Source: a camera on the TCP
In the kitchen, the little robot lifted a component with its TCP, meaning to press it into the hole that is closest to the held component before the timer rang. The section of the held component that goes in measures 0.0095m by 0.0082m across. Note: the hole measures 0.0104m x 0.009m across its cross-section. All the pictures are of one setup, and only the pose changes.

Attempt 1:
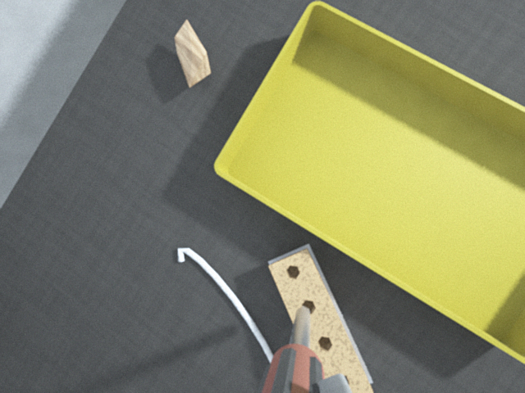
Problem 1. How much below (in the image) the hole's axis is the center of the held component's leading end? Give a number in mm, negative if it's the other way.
+1.2
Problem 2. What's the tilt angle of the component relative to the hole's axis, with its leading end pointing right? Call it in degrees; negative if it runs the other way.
+0.4
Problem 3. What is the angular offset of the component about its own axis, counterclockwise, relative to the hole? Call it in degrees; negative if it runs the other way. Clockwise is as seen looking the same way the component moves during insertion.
-17.9
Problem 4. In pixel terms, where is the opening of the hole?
(308, 307)
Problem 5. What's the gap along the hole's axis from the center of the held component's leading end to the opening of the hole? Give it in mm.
Hard to tell when looking along the axis: probably 0 to 20 mm. A look from the side would help.

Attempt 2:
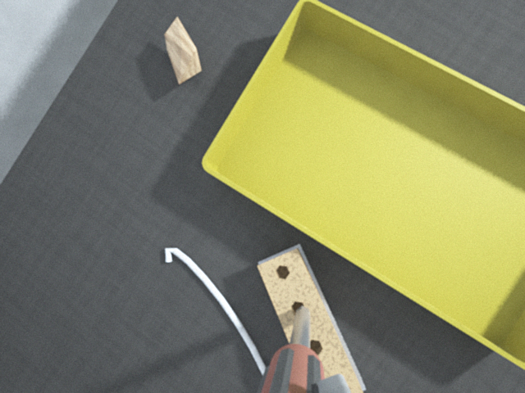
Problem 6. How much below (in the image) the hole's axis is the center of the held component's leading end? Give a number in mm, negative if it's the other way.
+2.1
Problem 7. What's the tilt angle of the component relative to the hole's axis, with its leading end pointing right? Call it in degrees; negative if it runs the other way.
+0.5
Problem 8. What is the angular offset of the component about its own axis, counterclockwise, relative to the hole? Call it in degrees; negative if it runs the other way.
-13.5
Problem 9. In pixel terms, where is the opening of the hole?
(298, 308)
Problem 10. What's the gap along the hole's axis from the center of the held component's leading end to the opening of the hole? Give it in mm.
Hard to tell when looking along the axis: probably 0 to 10 mm. A look from the side would help.

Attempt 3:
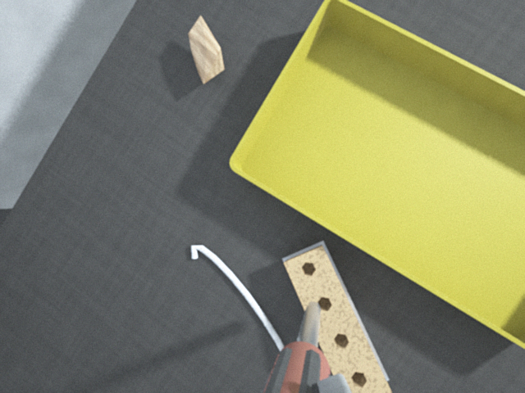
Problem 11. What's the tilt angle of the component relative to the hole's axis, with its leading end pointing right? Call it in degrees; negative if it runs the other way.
+3.1
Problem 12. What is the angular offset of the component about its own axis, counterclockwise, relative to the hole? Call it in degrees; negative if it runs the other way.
0.0
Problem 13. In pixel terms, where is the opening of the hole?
(324, 304)
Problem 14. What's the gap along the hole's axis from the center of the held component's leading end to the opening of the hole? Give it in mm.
Hard to tell when looking along the axis: probably 0 to 20 mm. A look from the side would help.

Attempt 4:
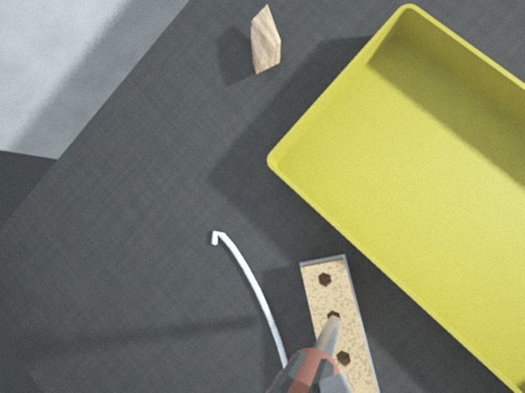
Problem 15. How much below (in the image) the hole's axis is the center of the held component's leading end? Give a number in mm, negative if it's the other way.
-0.1
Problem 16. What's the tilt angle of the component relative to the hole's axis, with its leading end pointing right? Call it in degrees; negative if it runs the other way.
+6.1
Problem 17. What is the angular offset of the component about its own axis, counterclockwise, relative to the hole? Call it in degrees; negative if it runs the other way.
+1.0
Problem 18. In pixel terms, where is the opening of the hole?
(333, 318)
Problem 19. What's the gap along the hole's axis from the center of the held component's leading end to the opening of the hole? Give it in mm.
Hard to tell when looking along the axis: probably 0 to 20 mm. A look from the side would help.

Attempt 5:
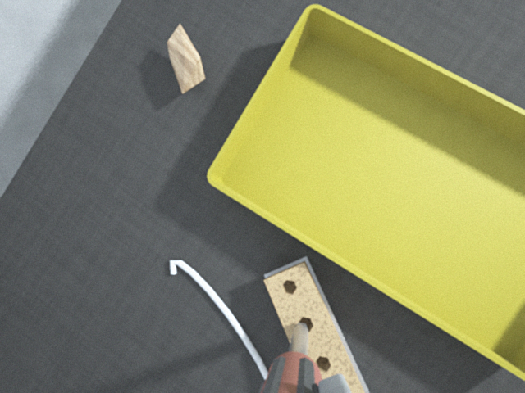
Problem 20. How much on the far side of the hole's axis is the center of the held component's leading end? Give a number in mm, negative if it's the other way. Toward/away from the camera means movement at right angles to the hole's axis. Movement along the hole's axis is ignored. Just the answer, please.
+3.1
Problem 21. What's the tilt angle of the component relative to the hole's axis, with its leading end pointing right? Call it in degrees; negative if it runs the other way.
-0.1
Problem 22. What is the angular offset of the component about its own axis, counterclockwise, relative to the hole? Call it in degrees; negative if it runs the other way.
0.0
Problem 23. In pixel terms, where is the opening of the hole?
(305, 324)
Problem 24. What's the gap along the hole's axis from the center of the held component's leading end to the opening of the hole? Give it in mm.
1.4 mm

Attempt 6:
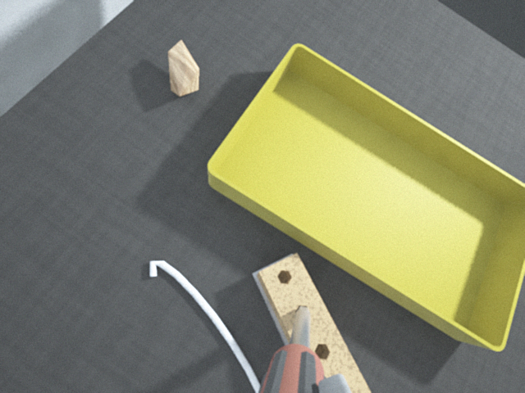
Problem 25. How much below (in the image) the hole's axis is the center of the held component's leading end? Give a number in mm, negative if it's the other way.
0.0
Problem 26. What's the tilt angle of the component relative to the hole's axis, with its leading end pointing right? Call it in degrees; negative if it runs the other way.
+15.8
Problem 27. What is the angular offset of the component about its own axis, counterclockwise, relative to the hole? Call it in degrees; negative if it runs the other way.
-3.2
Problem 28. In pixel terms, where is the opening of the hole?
(302, 312)
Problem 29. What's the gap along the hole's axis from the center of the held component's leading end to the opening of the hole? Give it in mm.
Hard to tell when looking along the axis: probably 0 to 10 mm. A look from the side would help.

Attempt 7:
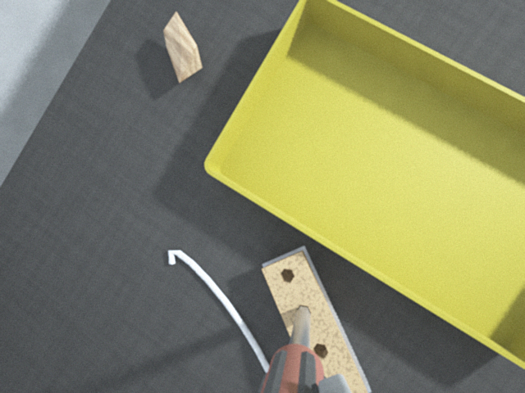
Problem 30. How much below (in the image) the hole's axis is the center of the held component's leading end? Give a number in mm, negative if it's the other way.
0.0
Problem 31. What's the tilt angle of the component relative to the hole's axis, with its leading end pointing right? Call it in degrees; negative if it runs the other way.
0.0
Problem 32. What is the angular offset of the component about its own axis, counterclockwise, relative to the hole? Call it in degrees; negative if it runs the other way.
0.0
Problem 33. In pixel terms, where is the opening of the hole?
(303, 312)
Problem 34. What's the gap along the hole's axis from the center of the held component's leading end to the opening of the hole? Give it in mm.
Hard to tell when looking along the axis: probably 0 to 9 mm. A look from the side would help.

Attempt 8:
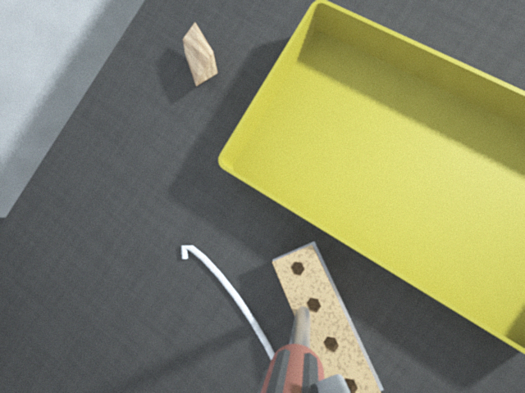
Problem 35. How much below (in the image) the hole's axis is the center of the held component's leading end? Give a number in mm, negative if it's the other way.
+4.7
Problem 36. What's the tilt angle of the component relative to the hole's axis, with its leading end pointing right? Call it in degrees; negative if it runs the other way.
-1.8
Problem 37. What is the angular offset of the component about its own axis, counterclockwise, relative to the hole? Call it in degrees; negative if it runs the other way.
-6.0
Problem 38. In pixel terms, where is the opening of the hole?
(313, 305)
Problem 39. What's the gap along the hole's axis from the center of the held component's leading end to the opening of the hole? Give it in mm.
Hard to tell when looking along the axis: probably 0 to 11 mm. A look from the side would help.
